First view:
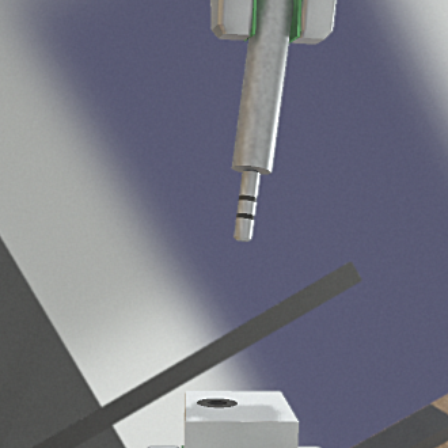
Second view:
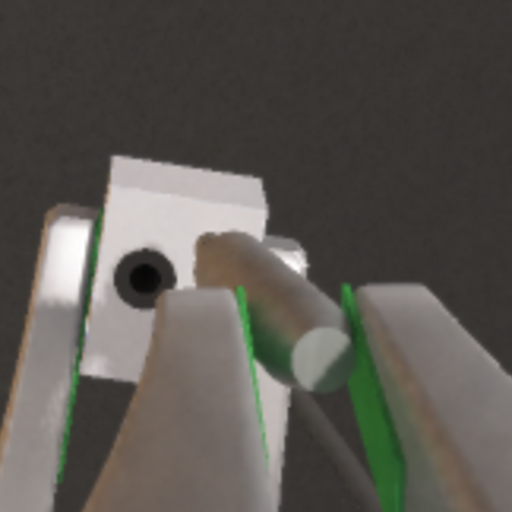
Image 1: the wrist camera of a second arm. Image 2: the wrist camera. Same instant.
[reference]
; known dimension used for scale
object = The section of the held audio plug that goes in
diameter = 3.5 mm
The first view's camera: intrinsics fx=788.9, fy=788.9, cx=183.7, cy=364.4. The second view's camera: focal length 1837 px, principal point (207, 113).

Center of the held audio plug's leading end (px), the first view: (242, 240)
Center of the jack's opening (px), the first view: (217, 403)
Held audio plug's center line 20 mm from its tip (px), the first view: (255, 139)
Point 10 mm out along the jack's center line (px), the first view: (218, 350)
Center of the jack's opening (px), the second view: (145, 279)
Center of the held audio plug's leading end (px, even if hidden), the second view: (209, 247)
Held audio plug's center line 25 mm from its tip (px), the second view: (253, 291)
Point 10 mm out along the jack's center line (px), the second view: (144, 303)
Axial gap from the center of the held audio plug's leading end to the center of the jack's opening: 30.1 mm
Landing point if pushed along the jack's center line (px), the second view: (202, 181)
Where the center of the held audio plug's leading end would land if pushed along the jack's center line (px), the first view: (238, 388)
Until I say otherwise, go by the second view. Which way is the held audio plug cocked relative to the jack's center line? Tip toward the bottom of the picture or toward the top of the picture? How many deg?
6° down
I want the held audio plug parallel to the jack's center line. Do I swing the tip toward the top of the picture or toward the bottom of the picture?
Up
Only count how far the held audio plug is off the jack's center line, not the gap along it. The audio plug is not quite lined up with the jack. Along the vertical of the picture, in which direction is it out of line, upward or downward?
Upward
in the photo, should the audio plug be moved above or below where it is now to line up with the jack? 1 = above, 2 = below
2
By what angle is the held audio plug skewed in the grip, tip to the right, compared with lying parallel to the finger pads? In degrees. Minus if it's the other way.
-8
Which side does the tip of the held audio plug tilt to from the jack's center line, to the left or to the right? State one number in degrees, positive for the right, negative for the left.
-8
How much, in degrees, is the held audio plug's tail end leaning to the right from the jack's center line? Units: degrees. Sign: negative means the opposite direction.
+8
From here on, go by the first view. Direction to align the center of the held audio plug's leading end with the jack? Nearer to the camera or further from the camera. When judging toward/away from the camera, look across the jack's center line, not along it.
Nearer
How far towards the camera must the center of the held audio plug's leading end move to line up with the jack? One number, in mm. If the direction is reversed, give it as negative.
+13.5
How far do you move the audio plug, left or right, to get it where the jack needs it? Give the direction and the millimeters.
4.1 mm left
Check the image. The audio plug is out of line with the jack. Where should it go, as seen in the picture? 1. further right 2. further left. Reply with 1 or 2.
2
